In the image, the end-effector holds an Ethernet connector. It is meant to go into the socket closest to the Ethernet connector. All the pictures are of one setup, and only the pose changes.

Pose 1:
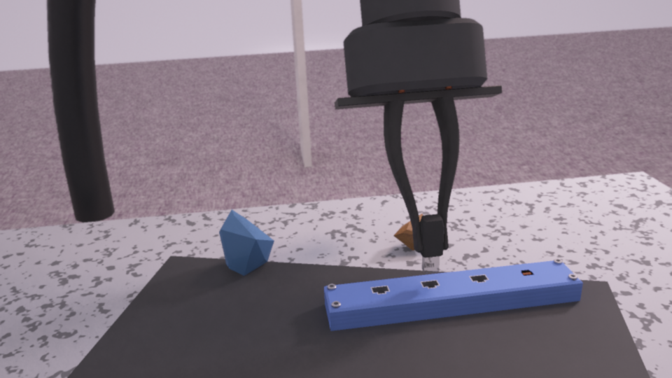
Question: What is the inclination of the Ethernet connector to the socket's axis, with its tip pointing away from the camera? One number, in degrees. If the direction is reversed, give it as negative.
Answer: 0
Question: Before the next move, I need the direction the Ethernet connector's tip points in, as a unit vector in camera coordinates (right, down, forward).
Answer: [0.04, 0.91, 0.41]

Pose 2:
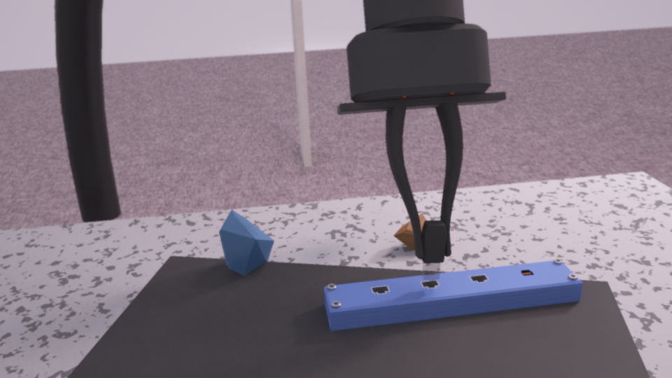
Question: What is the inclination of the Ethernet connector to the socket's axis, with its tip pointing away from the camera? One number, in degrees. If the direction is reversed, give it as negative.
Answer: -5
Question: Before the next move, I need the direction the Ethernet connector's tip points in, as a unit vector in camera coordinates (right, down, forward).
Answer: [-0.01, 0.94, 0.33]

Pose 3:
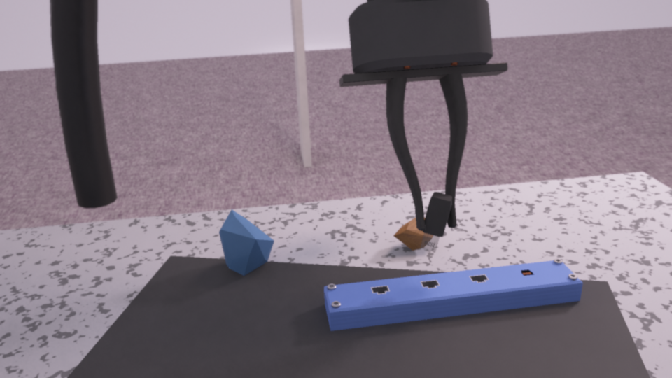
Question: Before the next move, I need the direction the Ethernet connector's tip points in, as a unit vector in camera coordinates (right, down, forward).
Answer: [-0.16, 0.89, 0.43]

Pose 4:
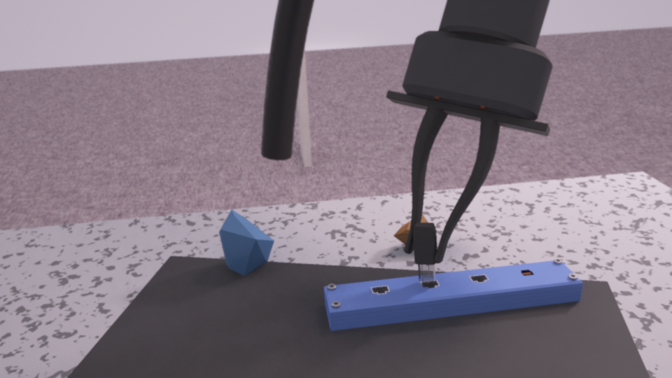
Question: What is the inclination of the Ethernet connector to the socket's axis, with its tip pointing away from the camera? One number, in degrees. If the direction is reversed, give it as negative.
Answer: -10
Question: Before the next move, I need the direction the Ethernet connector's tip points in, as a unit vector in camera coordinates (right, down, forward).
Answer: [0.09, 0.97, 0.24]

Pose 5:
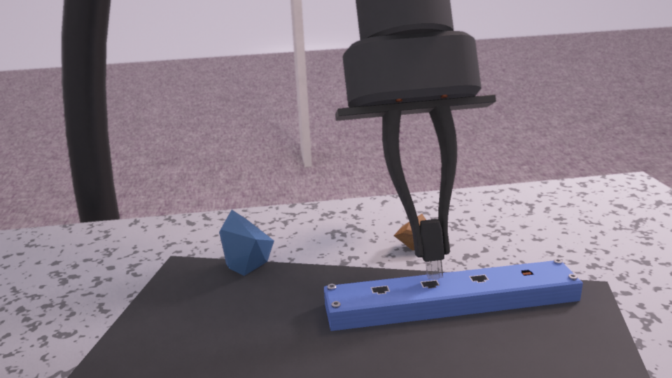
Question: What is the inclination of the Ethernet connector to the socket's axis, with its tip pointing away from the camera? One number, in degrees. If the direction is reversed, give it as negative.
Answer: -12
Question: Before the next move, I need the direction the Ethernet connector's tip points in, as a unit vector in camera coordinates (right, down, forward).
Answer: [0.12, 0.97, 0.19]

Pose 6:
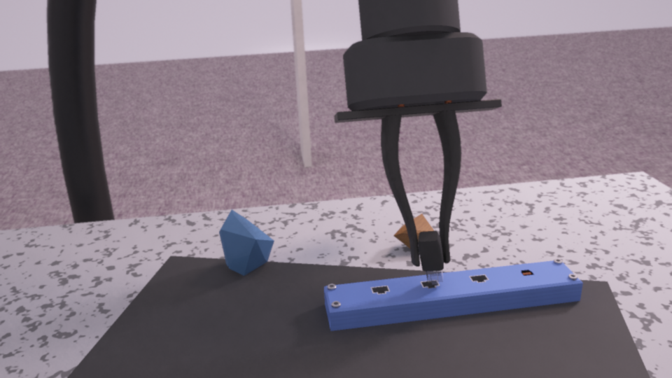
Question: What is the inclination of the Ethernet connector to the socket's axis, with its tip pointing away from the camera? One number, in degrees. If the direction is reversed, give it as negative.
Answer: 14
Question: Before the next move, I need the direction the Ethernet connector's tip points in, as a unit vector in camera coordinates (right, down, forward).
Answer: [0.22, 0.79, 0.58]

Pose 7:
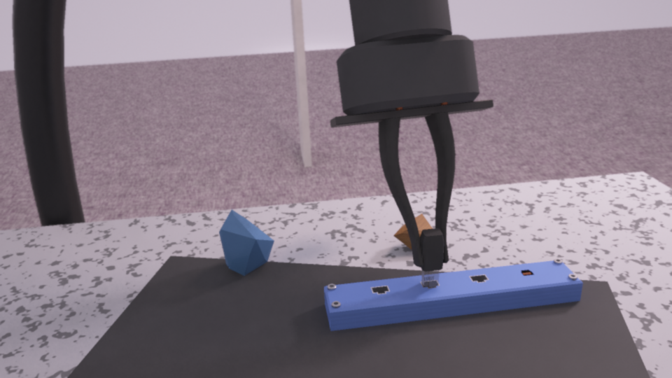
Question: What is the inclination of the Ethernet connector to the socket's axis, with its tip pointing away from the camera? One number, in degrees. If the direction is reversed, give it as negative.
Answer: 0
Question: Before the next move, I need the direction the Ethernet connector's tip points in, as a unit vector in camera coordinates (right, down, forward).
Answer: [0.03, 0.91, 0.41]

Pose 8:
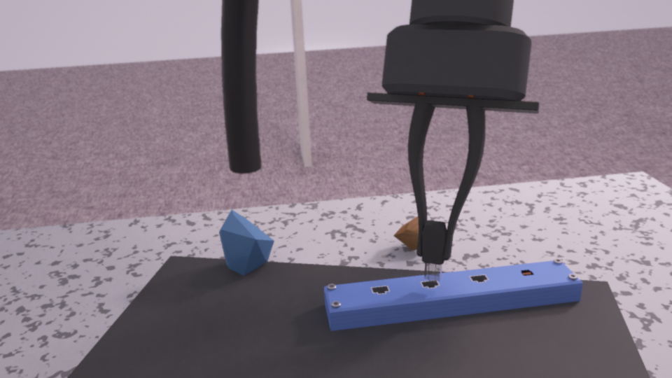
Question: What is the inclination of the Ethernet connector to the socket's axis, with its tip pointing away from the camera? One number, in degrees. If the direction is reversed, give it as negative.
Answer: -4
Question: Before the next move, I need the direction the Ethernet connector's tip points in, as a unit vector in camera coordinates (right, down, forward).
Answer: [0.02, 0.94, 0.35]
